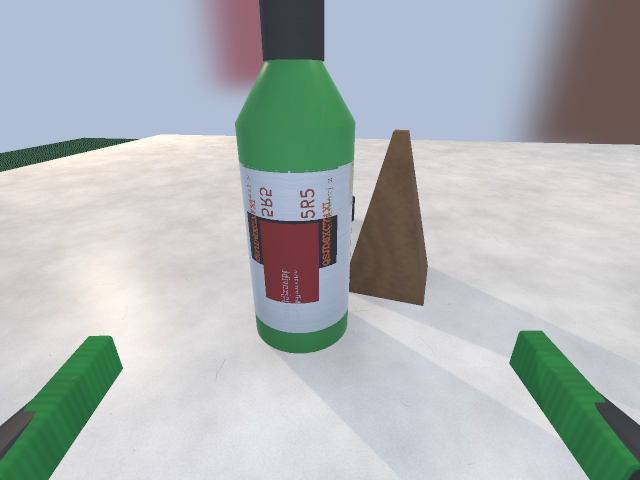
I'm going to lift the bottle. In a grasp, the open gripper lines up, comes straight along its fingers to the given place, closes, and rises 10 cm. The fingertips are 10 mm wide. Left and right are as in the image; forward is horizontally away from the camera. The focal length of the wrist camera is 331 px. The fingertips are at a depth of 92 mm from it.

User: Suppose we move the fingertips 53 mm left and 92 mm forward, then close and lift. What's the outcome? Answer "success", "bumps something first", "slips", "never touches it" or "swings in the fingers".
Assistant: bumps something first

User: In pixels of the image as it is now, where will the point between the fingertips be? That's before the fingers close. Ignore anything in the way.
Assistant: (219, 222)

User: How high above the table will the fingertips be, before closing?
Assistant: 73 mm

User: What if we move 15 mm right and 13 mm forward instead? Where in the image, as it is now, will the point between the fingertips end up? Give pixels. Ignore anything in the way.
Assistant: (365, 320)

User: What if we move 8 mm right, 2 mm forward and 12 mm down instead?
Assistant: (344, 373)
